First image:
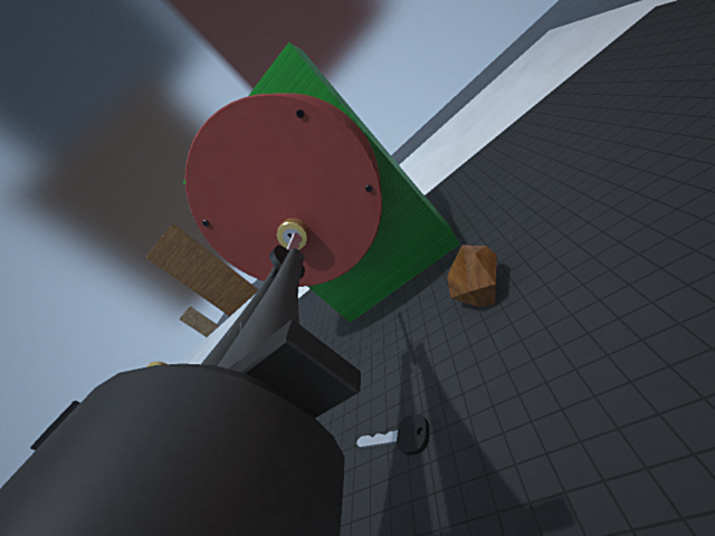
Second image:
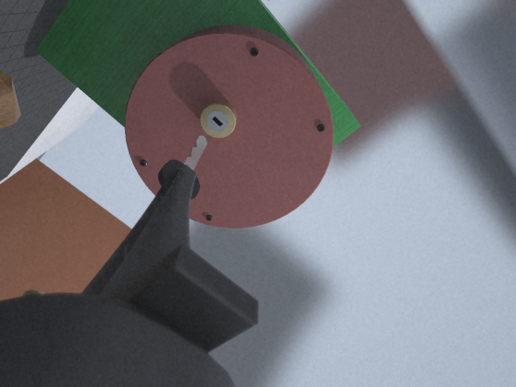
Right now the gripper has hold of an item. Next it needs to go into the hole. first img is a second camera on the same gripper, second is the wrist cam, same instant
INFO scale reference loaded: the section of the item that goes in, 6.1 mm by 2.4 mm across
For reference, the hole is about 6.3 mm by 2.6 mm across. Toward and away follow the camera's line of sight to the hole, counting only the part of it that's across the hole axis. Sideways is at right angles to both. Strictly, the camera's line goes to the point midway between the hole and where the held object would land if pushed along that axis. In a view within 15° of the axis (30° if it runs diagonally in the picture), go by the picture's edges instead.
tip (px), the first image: (298, 235)
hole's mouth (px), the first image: (291, 237)
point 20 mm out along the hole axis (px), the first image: (284, 250)
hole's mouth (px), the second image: (217, 121)
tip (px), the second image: (203, 138)
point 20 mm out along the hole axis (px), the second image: (212, 134)
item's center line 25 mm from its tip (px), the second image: (190, 161)
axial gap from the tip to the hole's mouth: 11 mm
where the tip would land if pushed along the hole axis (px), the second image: (206, 131)
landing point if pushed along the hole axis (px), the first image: (301, 228)
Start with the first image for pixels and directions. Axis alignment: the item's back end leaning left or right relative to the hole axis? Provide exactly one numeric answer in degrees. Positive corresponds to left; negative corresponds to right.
-2
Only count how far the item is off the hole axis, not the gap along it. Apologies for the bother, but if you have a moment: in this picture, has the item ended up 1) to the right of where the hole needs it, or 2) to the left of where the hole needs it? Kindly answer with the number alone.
1
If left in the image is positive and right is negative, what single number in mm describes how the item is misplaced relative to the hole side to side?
-3 mm
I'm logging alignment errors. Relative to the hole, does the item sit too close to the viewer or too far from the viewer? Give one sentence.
It sits too close to the viewer.
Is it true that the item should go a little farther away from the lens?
Yes
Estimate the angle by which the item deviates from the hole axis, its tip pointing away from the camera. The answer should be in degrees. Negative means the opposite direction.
7
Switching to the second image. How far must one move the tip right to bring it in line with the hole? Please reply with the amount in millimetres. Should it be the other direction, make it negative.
4
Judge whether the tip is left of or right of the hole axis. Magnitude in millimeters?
left, 4 mm
